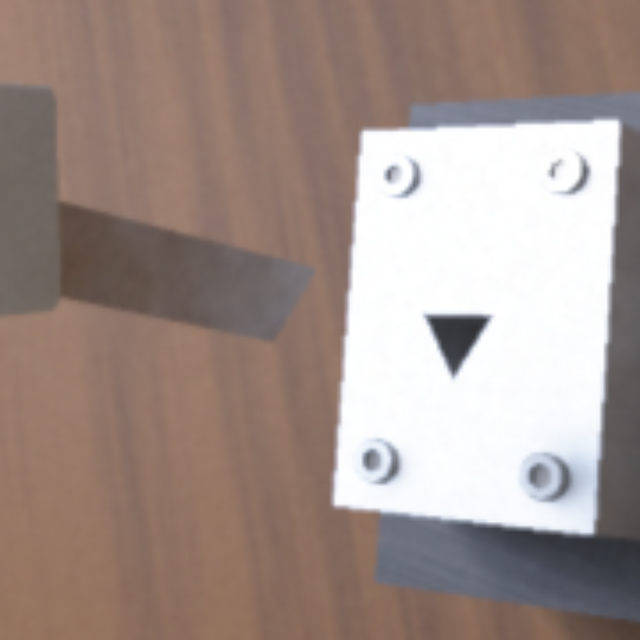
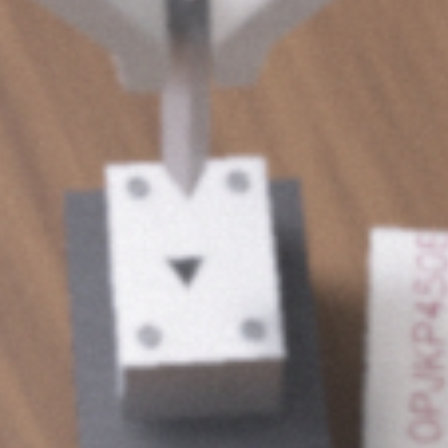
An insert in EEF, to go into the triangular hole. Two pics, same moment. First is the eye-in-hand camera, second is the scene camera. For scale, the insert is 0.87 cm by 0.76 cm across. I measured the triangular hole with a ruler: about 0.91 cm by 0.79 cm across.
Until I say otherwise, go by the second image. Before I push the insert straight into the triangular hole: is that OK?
Yes. It's lined up and straight, so guide it straight in.
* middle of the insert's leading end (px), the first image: (277, 292)
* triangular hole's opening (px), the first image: (456, 336)
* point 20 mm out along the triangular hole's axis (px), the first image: (360, 312)
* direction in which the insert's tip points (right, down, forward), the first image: [0.72, 0.18, 0.67]
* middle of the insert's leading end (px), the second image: (186, 180)
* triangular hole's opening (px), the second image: (185, 268)
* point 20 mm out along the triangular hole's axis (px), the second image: (186, 219)
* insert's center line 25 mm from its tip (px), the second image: (187, 113)
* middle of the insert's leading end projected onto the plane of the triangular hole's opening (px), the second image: (185, 267)
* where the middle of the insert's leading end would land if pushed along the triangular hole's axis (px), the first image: (456, 335)
